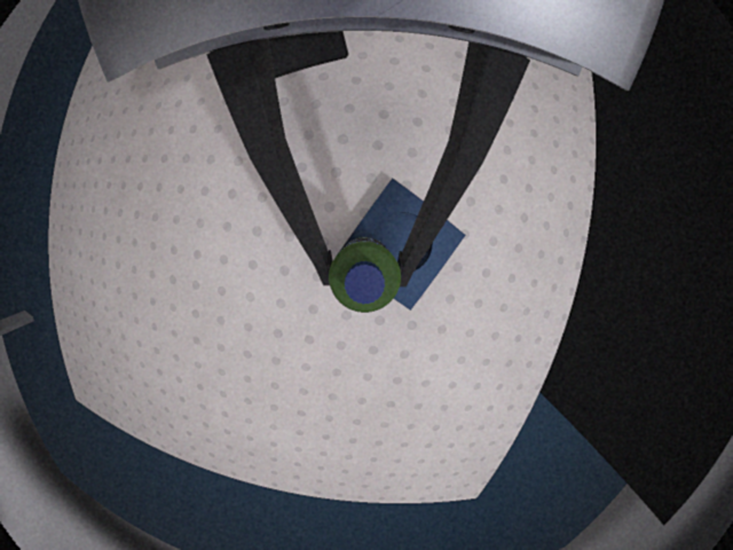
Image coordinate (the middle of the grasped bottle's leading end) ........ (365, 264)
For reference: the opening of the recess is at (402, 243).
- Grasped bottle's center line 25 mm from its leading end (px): (364, 270)
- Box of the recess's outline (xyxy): [371, 212, 432, 273]
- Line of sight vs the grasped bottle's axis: 8°
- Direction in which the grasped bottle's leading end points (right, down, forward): [0.00, -0.19, 0.98]
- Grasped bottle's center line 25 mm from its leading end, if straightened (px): (366, 270)
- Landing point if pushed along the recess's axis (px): (364, 262)
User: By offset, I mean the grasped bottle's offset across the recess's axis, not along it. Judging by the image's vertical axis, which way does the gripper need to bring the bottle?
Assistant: Up
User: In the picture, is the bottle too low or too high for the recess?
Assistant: It's too low in the picture.
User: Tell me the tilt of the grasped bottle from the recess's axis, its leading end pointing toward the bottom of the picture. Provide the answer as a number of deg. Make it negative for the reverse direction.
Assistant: 0
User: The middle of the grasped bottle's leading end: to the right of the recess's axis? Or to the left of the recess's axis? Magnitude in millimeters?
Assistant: 26.0 mm left
